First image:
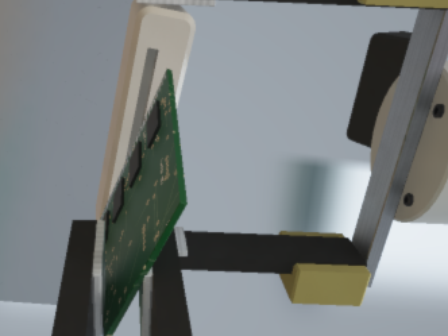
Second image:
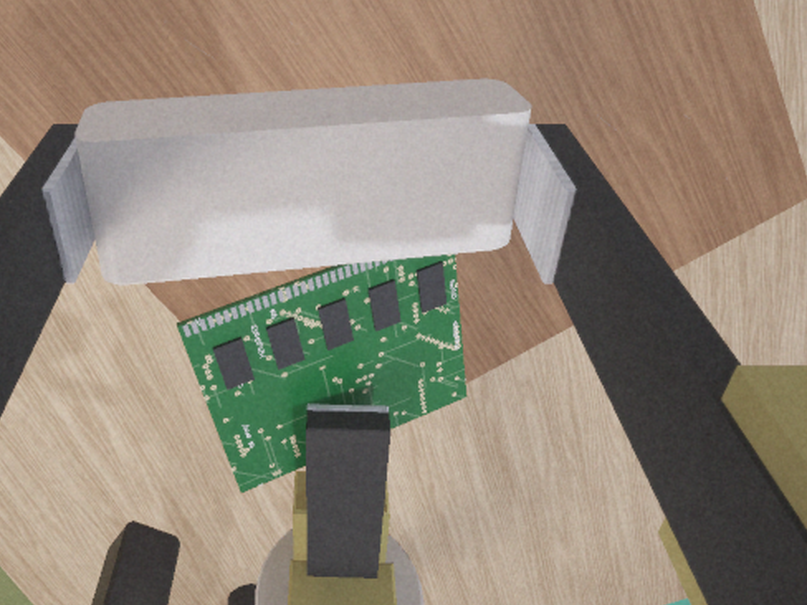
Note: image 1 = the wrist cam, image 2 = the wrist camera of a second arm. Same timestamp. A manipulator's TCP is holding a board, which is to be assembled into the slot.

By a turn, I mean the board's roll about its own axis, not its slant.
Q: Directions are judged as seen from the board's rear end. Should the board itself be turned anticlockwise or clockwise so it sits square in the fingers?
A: anticlockwise
